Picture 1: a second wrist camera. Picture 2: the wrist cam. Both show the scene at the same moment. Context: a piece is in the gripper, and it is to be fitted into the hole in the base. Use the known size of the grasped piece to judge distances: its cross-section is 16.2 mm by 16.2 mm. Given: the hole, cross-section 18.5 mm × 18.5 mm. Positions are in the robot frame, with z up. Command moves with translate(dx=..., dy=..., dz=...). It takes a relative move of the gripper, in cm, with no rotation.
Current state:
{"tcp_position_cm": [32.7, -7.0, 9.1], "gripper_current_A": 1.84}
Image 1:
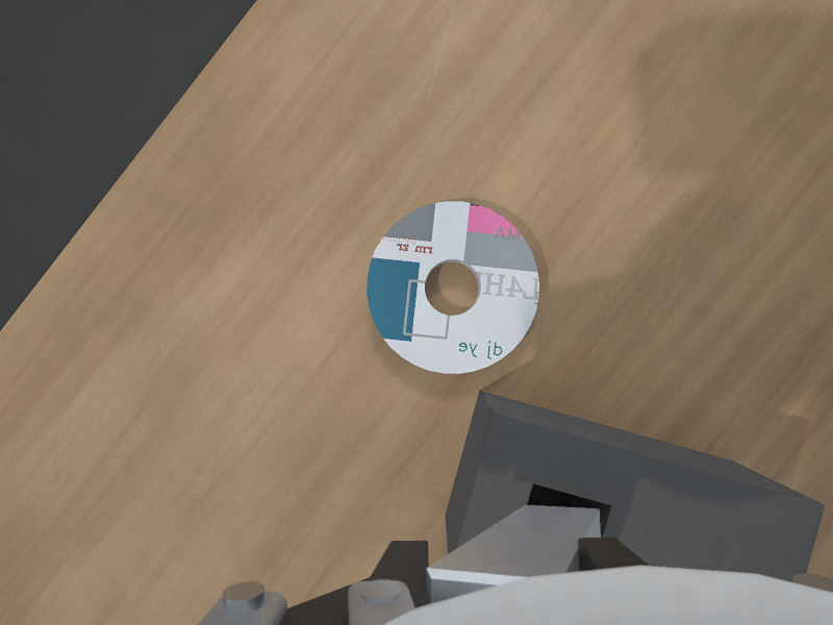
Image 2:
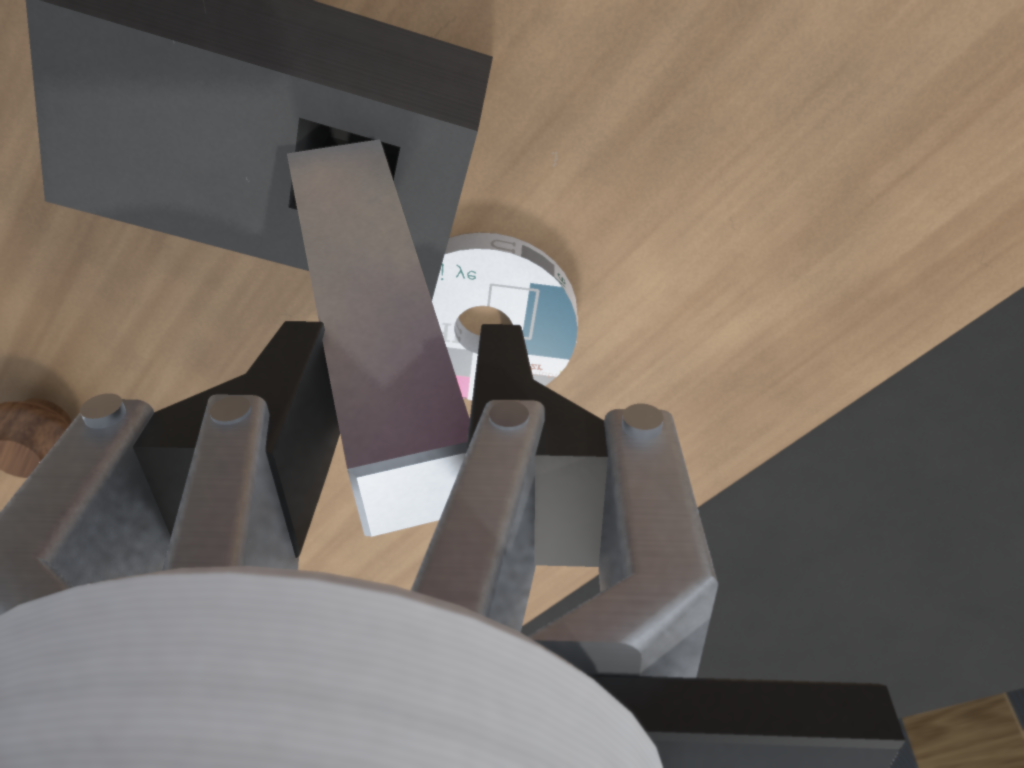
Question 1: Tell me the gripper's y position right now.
-7.0 cm

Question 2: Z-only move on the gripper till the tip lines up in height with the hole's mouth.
translate(dx=0.0, dy=0.0, dz=-0.4)

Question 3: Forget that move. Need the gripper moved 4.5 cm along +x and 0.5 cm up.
translate(dx=4.5, dy=0.0, dz=0.5)
